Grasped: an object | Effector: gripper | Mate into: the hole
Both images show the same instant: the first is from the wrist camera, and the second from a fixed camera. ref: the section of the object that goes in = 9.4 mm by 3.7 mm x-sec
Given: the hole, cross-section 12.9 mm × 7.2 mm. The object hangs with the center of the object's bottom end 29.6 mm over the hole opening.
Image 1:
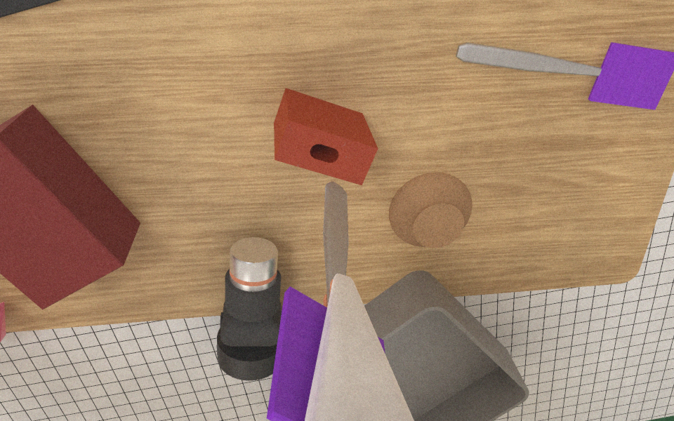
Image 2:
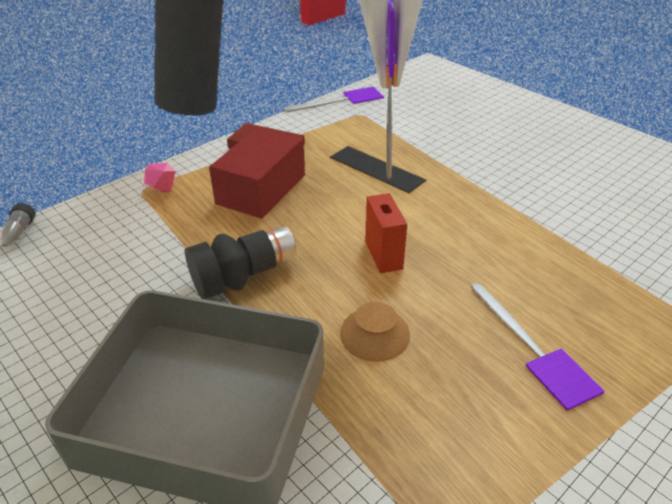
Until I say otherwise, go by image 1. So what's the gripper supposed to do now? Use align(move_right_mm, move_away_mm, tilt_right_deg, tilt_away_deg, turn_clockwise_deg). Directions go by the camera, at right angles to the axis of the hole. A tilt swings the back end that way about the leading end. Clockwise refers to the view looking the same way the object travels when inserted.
align(-1.7, -1.1, 6, 3, -15)

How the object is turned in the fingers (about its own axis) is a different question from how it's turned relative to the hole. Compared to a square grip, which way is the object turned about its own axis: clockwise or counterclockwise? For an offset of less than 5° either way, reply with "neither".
clockwise
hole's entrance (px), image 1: (324, 153)
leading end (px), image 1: (336, 186)
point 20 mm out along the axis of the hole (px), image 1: (328, 173)
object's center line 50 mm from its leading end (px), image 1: (335, 257)
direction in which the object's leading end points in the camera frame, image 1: [0.00, -0.48, 0.88]
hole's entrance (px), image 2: (386, 208)
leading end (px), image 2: (388, 177)
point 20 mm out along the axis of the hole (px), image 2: (387, 186)
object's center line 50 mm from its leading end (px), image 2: (389, 110)
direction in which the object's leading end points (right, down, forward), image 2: [0.04, 0.83, 0.55]
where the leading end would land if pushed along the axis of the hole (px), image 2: (386, 210)
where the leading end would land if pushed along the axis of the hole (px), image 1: (328, 154)

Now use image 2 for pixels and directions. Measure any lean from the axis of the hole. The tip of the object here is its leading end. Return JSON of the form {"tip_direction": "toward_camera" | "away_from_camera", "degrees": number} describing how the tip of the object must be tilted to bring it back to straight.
{"tip_direction": "away_from_camera", "degrees": 6.1}

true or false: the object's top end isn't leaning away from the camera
false
